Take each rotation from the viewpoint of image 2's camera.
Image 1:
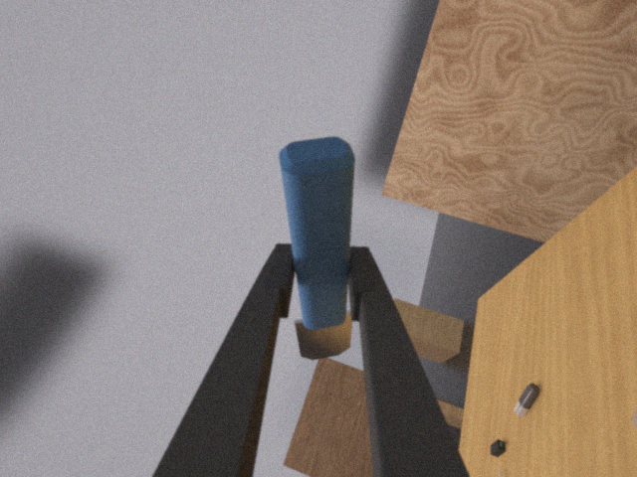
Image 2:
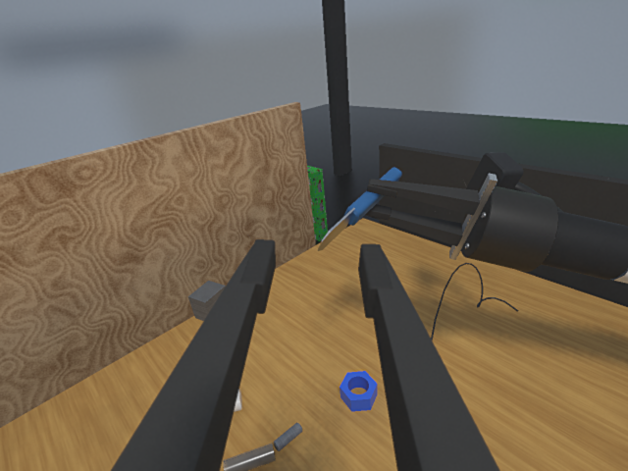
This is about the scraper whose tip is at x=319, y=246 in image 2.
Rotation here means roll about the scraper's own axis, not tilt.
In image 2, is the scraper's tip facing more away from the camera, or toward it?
toward
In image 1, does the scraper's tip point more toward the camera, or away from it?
away
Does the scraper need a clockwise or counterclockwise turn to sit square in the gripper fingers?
counterclockwise
